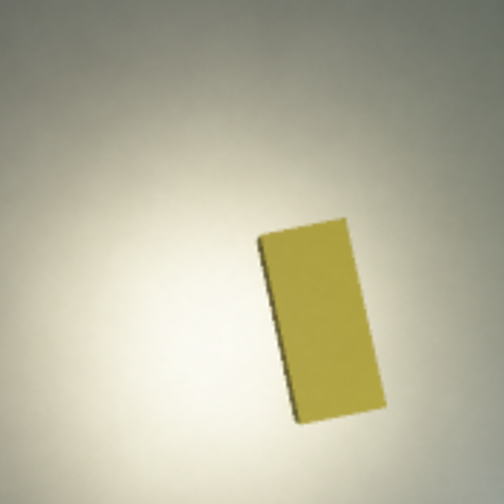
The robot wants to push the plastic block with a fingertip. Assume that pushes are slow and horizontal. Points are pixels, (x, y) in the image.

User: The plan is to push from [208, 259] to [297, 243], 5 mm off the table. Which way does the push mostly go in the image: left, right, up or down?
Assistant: right

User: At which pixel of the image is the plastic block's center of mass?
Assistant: [319, 321]

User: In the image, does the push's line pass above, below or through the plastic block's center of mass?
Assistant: Above it

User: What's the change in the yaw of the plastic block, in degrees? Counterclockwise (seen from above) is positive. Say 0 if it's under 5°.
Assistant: -23
